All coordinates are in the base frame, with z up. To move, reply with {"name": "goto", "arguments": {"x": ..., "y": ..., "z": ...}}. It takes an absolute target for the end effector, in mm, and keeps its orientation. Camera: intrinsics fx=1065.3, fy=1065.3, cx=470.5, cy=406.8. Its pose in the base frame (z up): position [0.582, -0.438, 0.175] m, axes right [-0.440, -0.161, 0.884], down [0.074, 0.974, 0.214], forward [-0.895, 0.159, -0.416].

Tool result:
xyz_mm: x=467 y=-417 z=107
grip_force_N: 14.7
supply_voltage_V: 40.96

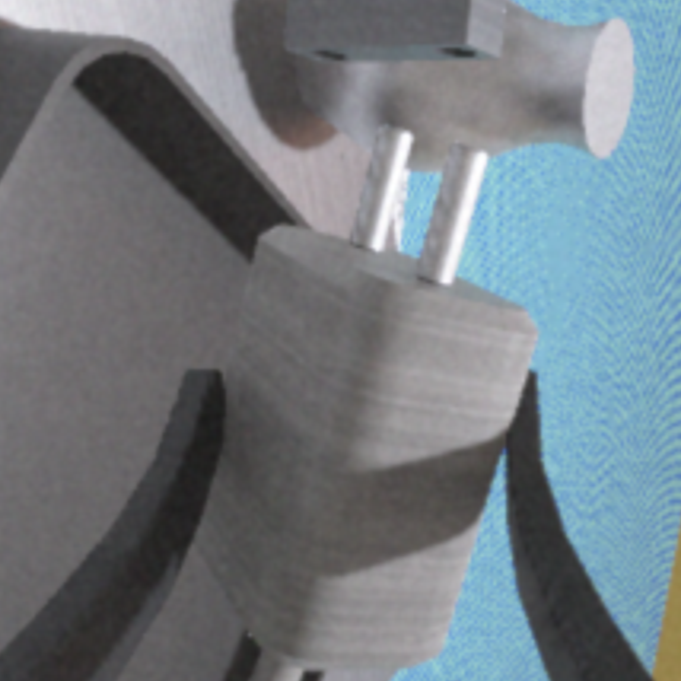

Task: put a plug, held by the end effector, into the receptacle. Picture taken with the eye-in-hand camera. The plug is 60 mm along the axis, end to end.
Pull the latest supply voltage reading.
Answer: 40.96 V
